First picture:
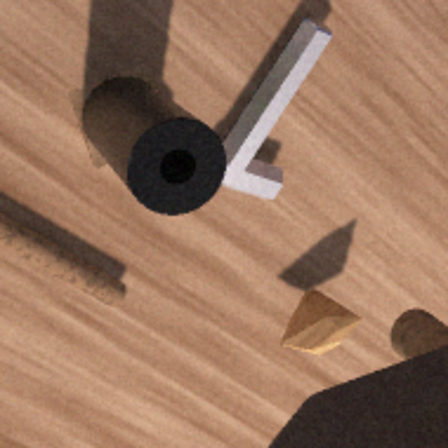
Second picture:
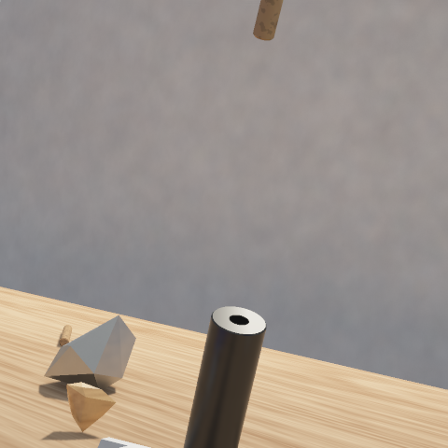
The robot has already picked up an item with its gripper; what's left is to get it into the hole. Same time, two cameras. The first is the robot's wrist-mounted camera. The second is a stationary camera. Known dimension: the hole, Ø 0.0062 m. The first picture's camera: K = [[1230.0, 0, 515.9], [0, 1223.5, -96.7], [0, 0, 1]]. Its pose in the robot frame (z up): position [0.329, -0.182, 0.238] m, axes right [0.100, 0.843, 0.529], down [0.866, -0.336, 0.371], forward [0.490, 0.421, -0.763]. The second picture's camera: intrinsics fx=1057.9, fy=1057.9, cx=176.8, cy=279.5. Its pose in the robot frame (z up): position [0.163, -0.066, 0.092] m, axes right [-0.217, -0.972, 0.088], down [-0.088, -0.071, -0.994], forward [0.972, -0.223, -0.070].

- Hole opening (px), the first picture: [178, 166]
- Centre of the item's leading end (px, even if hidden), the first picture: [412, 332]
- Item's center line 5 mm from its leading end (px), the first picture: [426, 344]
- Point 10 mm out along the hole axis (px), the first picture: [190, 178]
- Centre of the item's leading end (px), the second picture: [262, 37]
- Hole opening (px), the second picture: [239, 320]
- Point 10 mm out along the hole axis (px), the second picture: [245, 291]
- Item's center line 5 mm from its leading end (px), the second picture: [267, 19]
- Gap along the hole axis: 83.8 mm
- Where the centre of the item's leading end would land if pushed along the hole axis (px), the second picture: [207, 305]
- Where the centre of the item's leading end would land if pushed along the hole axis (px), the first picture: [238, 187]
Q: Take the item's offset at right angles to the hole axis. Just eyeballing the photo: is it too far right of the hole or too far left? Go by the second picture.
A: It's too far left.
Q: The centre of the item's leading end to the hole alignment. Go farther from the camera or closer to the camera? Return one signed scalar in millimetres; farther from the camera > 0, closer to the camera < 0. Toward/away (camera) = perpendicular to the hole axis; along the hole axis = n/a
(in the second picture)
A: -5.2
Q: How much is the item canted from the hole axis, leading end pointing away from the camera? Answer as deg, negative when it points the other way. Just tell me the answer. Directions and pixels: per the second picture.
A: 3
